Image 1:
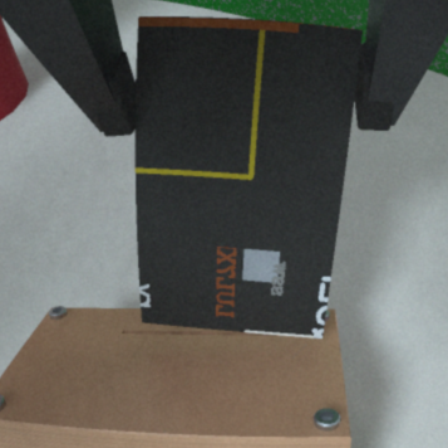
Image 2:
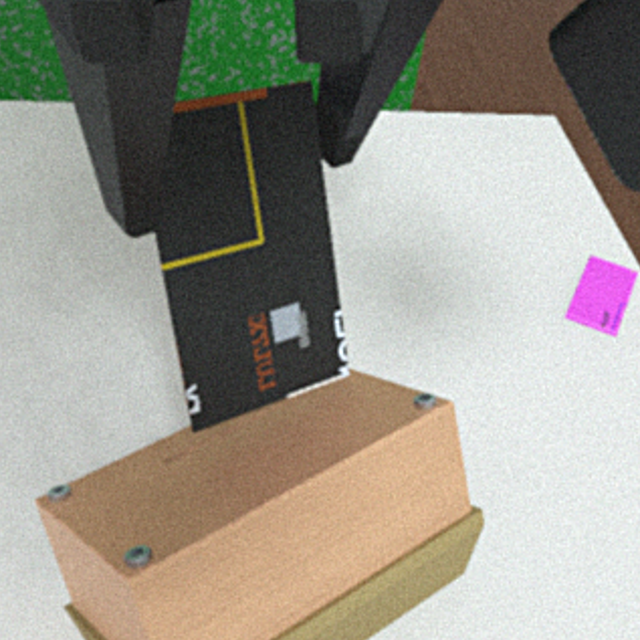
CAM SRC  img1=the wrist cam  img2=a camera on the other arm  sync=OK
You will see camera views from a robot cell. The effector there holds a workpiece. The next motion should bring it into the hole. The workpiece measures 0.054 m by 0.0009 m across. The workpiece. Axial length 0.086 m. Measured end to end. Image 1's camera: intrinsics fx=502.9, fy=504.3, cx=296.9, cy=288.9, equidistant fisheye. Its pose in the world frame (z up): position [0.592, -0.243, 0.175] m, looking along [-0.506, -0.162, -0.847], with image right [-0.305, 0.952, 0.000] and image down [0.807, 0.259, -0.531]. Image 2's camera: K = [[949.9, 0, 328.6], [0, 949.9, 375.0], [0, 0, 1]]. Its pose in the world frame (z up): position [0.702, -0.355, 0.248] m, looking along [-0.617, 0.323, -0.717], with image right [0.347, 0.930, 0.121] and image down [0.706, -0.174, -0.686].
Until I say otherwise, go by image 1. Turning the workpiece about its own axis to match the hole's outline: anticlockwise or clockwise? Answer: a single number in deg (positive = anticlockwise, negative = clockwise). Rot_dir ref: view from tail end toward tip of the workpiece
0
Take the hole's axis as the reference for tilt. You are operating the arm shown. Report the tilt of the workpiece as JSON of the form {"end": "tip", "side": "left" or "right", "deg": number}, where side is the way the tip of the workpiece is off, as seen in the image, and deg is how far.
{"end": "tip", "side": "left", "deg": 5}
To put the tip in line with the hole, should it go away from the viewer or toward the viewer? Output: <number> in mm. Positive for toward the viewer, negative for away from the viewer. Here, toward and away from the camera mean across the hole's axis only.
-5
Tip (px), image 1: [230, 330]
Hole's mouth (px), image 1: [207, 333]
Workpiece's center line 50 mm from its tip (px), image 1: [238, 162]
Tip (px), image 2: [275, 402]
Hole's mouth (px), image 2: [247, 421]
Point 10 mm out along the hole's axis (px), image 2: [239, 390]
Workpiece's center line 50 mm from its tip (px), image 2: [248, 231]
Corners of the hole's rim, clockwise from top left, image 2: [164, 460], [319, 384], [323, 385], [167, 462]
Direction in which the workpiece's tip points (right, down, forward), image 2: [0.13, 0.94, 0.33]
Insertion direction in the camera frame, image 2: [0.20, 0.90, 0.38]
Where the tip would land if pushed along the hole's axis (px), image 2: [277, 413]
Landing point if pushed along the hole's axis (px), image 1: [231, 340]
